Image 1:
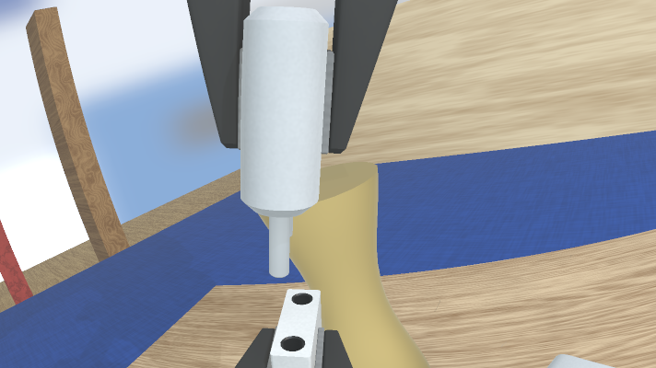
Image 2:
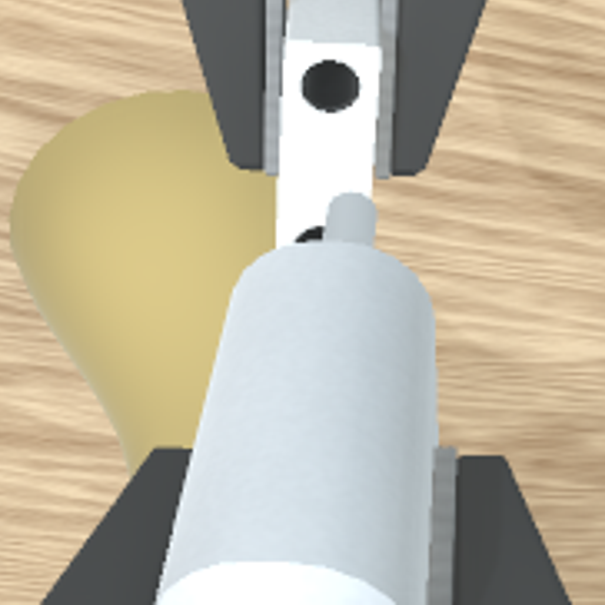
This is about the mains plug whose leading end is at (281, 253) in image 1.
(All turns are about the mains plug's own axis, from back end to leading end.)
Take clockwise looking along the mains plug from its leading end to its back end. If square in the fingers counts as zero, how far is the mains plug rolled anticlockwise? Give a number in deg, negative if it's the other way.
0
